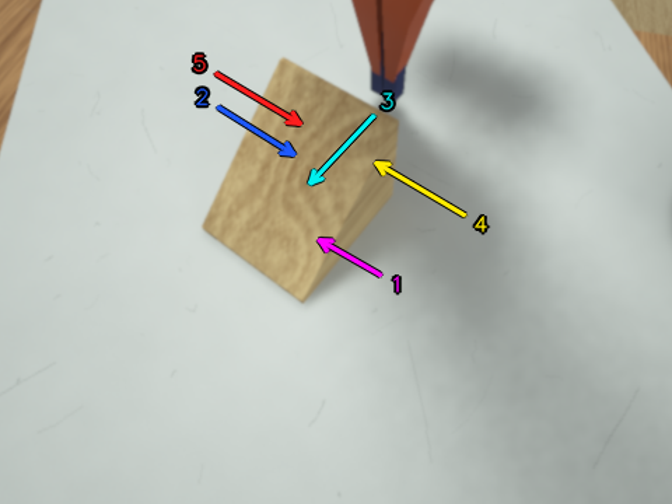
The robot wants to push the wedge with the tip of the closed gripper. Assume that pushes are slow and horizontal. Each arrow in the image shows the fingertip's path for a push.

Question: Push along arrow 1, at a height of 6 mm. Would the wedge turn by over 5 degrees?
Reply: Yes
